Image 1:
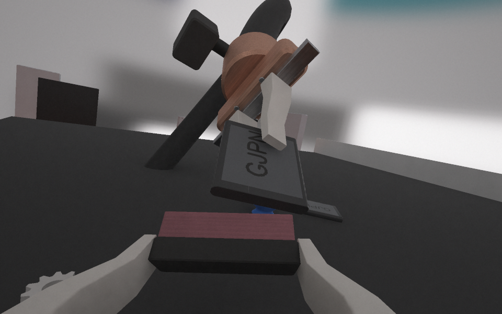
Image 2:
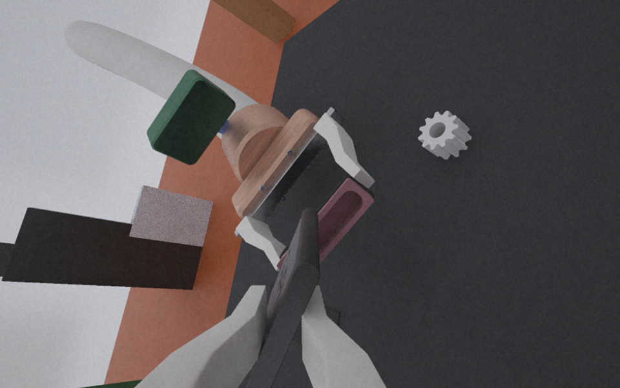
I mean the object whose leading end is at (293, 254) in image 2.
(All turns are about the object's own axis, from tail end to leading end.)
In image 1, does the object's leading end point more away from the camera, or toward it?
toward

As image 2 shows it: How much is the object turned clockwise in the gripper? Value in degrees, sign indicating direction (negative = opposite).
22.0

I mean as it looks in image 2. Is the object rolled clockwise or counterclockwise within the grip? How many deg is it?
22.0 degrees clockwise

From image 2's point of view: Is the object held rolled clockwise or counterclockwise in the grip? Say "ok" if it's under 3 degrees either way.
clockwise

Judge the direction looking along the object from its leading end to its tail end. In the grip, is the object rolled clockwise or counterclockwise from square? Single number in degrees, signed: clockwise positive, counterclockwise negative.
-22.0
